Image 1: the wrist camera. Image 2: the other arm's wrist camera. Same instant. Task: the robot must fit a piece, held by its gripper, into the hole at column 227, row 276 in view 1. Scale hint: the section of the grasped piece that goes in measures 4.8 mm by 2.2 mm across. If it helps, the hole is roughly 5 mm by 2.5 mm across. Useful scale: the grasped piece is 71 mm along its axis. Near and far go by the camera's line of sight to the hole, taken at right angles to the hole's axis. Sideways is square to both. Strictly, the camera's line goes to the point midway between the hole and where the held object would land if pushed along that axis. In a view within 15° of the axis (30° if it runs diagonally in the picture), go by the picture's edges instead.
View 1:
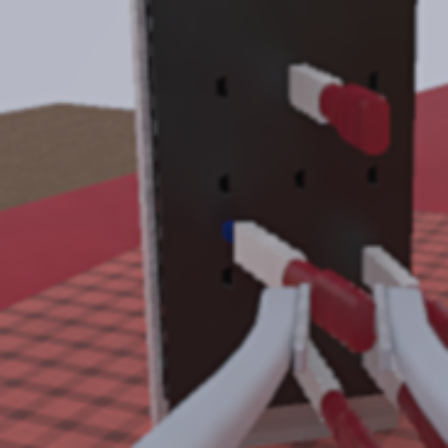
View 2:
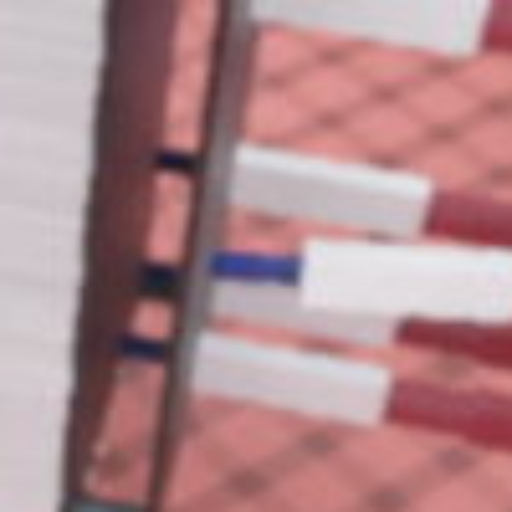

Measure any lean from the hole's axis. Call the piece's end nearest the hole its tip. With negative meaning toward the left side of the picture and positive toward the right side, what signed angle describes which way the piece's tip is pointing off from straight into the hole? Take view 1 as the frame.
-9°

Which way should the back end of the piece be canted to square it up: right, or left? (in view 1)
It should be canted left.

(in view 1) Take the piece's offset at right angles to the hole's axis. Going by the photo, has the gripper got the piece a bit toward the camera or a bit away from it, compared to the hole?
A bit toward the camera, 11 mm.

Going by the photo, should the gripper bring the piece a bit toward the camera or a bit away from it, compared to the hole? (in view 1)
A bit away from the camera, 11 mm.
